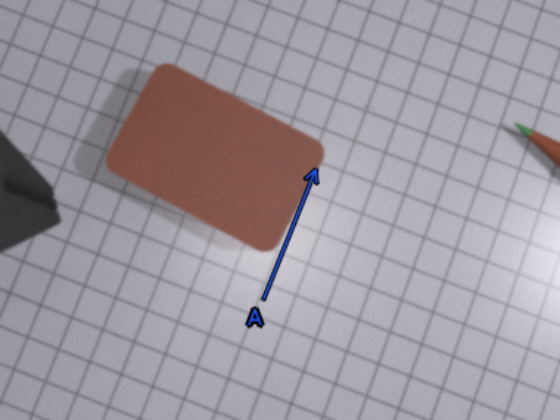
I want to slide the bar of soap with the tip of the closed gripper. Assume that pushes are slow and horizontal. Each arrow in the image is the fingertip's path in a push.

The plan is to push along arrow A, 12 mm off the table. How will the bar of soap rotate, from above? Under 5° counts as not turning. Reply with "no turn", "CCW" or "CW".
CCW
